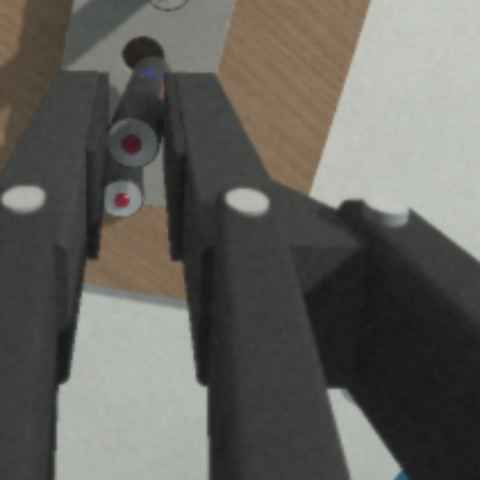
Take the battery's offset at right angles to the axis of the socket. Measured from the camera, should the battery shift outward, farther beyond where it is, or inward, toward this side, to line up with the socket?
Inward

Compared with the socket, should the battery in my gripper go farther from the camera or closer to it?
It should go closer to the camera.

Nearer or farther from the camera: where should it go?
nearer

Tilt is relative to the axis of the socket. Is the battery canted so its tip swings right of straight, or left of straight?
Right

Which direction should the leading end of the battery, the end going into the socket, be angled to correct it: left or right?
left

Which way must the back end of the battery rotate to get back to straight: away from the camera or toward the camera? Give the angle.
Away from the camera, 3°

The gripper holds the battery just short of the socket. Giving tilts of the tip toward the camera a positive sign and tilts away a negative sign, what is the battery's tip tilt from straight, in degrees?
-3°

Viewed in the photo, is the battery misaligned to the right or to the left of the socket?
Right

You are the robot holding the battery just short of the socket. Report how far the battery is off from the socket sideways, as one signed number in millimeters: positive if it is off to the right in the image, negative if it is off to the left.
+2.3 mm
